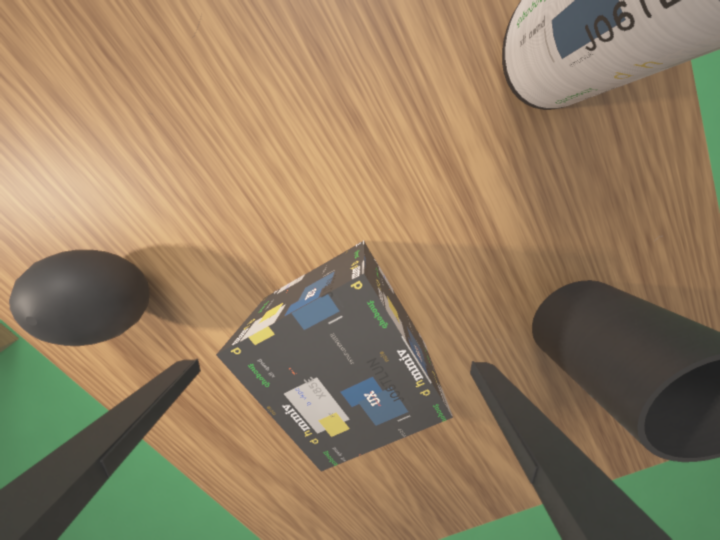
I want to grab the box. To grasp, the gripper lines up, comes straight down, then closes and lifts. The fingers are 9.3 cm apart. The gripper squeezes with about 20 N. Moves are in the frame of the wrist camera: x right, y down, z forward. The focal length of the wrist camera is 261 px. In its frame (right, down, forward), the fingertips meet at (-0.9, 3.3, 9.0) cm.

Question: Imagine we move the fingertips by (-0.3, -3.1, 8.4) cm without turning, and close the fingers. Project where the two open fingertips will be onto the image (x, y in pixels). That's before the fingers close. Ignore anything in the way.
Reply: (272, 272) and (412, 273)

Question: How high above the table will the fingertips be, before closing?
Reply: 4.4 cm

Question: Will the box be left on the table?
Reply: Yes
